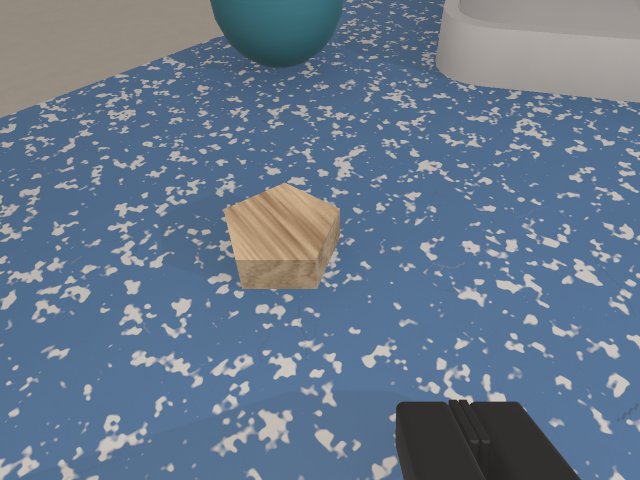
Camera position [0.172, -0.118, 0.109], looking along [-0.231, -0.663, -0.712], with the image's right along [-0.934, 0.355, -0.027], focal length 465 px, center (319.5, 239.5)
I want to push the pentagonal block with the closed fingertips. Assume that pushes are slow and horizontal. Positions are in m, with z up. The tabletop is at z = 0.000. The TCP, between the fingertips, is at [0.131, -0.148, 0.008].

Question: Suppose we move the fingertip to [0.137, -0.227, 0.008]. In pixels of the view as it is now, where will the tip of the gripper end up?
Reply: [309, 208]

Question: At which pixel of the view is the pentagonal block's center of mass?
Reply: [281, 237]

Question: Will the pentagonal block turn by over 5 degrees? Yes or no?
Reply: Yes

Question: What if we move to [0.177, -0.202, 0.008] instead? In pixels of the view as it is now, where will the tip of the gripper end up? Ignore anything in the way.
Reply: [202, 303]

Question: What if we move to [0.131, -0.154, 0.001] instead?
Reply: [437, 414]

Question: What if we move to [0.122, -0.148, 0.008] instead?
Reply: [491, 409]
